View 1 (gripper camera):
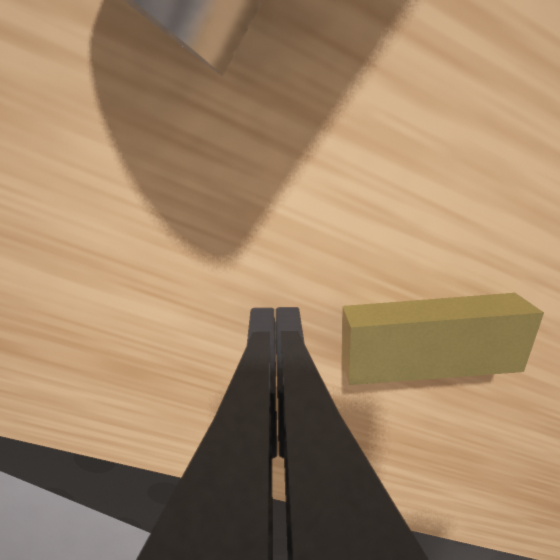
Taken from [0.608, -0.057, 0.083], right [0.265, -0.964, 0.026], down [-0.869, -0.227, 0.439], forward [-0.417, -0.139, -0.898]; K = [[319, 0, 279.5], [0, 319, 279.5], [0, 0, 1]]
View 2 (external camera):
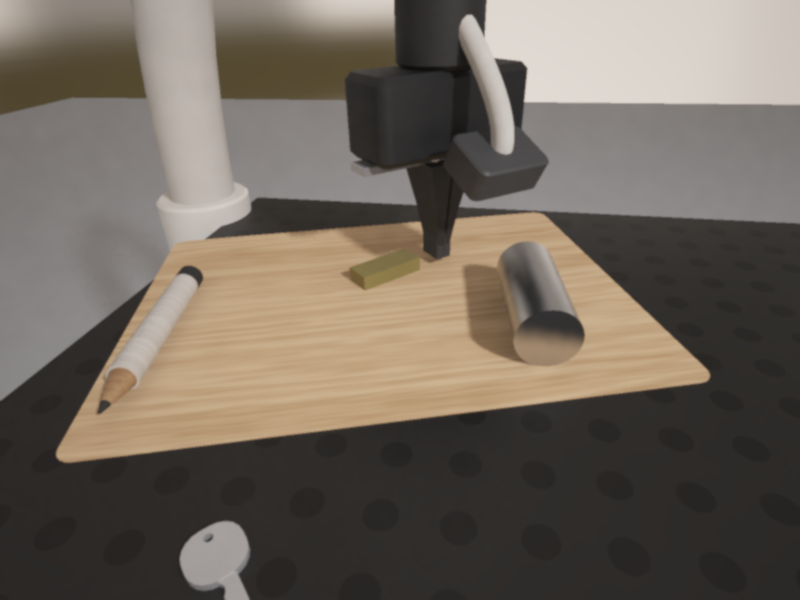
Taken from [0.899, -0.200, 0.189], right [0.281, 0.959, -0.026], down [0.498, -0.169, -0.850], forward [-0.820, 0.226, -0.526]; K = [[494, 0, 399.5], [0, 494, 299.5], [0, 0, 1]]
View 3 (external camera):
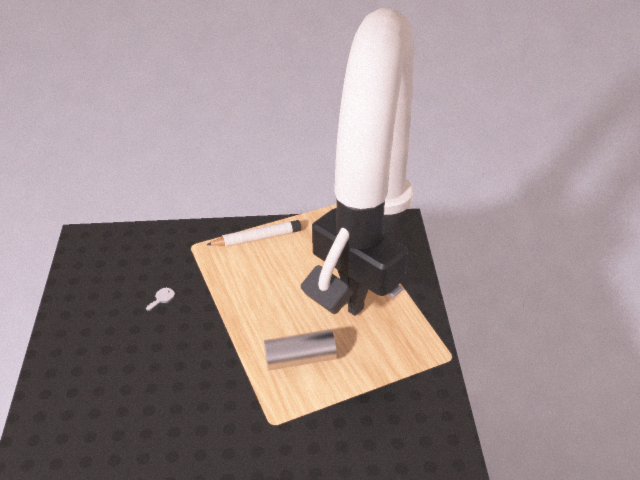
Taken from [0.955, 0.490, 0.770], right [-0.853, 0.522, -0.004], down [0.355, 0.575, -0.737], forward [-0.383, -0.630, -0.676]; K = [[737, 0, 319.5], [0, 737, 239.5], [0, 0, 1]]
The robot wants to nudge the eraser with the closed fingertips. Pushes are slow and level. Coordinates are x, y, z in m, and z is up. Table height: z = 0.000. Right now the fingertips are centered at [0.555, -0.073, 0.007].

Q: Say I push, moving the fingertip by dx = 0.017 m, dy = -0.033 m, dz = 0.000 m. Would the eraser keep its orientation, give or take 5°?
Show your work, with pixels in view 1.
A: The push goes from [275, 336] to [404, 310].
In view 1, it goes mostly right.
The center of mass is at [432, 338].
The push's line passes above the center of mass.
Pushing right, above the center of mass, turns it clockwise.
Answer: No
